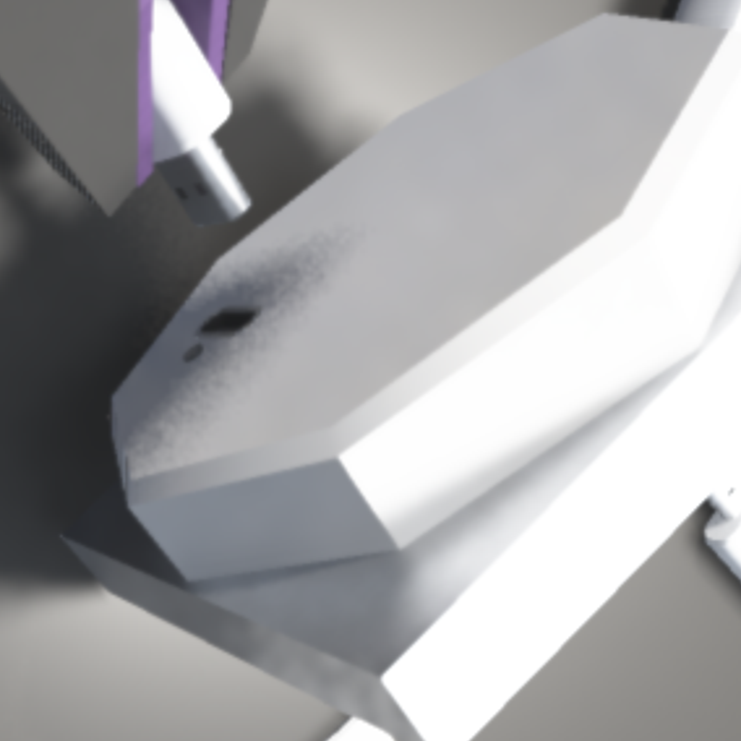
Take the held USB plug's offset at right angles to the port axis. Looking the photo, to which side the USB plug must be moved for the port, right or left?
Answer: Left
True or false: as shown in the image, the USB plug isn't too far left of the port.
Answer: True
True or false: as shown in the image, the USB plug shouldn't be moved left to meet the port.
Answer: False
